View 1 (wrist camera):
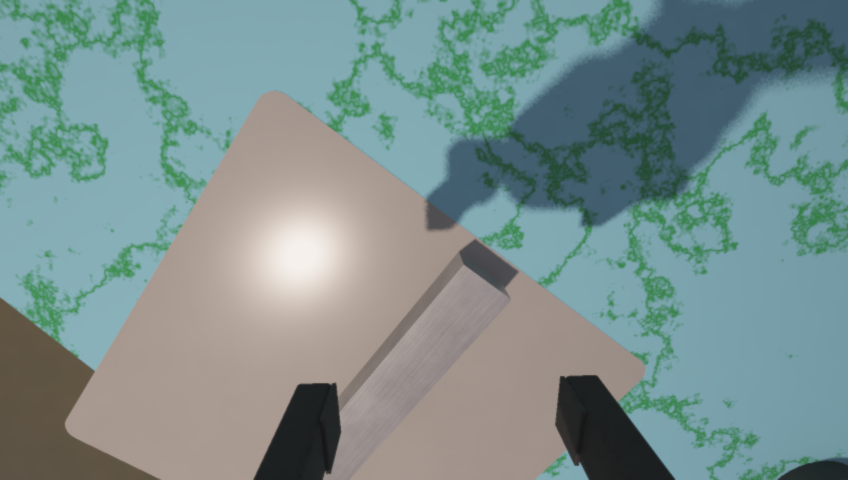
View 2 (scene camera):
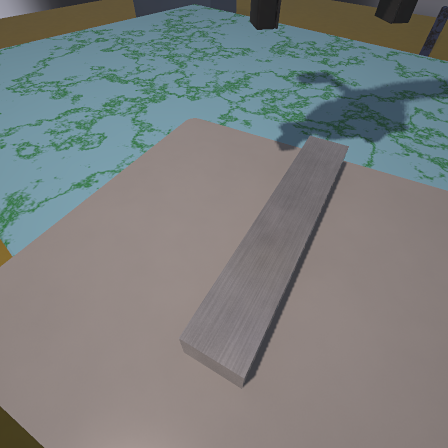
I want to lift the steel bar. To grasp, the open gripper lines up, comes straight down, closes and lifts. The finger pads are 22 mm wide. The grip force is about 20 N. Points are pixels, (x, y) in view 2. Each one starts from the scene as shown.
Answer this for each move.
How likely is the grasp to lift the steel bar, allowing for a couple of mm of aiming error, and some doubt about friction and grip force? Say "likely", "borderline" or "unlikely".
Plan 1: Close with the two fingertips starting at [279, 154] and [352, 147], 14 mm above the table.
unlikely
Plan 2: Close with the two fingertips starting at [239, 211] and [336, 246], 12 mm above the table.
borderline
